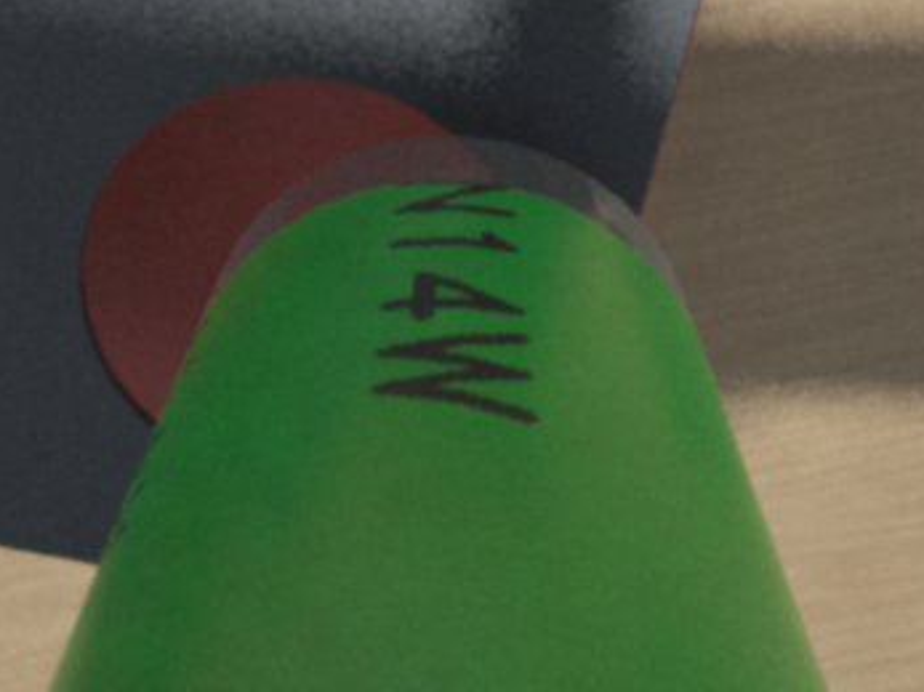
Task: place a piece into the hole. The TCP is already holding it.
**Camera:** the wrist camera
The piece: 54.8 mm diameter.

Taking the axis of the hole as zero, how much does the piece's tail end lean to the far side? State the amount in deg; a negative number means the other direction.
1
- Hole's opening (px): (302, 293)
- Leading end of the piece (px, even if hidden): (447, 352)
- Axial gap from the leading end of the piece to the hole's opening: 12.8 mm
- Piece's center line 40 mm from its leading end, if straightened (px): (444, 598)
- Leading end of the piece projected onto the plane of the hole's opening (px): (448, 301)
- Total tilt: 1°
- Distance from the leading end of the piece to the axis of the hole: 18.3 mm
